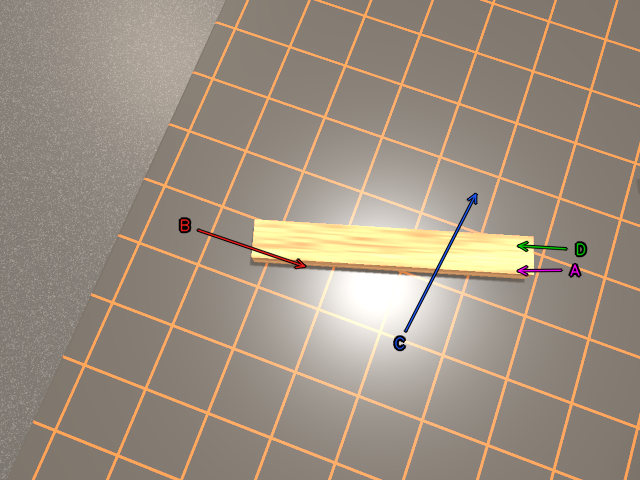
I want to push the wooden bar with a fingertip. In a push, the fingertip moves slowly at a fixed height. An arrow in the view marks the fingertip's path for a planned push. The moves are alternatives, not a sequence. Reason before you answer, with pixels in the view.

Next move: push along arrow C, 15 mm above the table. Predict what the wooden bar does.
Center of mass: [391, 249]
Path: [405, 331] to [475, 194]
Looking along the push, its line passes 35 mm right of the center of mass.
Pushing on the right turns it counterclockwise.
Answer: It slides, and turns counterclockwise by about 30° (seen from above).

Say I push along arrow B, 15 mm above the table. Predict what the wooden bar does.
Center of mass: [391, 249]
Path: [198, 230] to [304, 266]
Looking along the push, its line passes 33 mm right of the center of mass.
Pushing on the right turns it counterclockwise.
Answer: It slides, and turns counterclockwise by about 5° (seen from above).
